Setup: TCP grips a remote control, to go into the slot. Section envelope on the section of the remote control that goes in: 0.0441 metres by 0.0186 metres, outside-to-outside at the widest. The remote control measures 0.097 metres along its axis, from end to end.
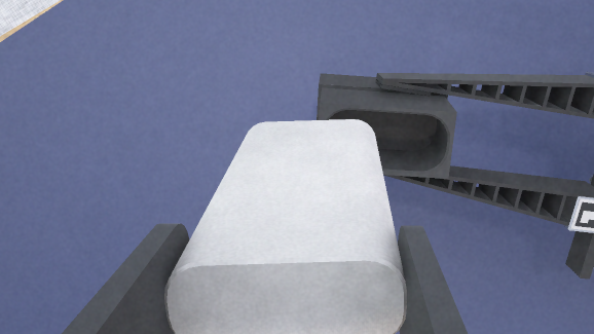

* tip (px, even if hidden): (310, 146)
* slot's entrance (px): (385, 141)
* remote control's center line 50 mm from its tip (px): (301, 204)
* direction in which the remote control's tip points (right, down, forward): [-0.01, -0.29, 0.96]
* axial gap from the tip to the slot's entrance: 29 mm
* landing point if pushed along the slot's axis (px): (314, 124)
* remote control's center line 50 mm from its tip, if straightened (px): (301, 204)

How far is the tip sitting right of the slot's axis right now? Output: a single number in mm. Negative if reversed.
-27

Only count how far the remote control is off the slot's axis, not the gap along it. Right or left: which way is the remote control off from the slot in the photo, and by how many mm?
Left, 27 mm

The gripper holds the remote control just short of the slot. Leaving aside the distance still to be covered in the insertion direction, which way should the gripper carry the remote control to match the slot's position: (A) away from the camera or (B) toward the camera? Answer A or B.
A

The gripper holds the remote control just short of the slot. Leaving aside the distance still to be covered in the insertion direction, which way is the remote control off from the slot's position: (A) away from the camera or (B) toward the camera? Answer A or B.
B

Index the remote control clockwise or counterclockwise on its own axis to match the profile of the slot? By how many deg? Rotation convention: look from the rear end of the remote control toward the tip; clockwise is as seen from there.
clockwise, 6°

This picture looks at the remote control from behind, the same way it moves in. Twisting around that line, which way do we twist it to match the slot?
Clockwise.

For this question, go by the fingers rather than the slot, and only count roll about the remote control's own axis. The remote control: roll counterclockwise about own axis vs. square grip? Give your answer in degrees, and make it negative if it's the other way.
+3
